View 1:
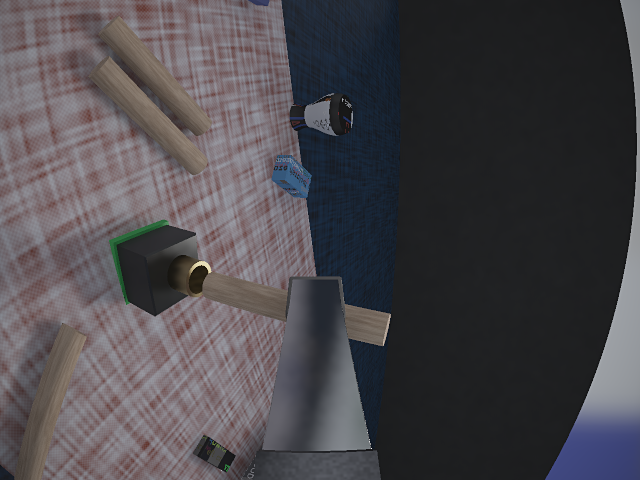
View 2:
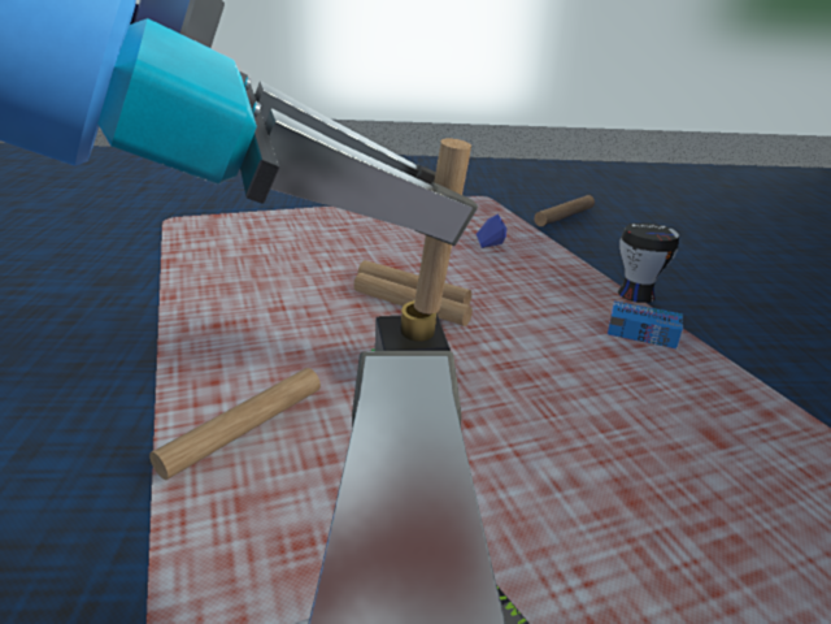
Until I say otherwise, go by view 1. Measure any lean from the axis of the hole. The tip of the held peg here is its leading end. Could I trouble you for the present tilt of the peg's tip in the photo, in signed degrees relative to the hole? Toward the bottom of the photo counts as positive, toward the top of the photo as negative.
+3.4°
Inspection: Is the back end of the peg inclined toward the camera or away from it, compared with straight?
The back end is inclined 3.4° away from the camera.
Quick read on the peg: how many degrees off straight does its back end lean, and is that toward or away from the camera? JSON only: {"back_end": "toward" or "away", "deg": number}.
{"back_end": "away", "deg": 3.4}
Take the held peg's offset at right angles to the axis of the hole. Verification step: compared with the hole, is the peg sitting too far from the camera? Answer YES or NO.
YES
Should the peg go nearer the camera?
Yes
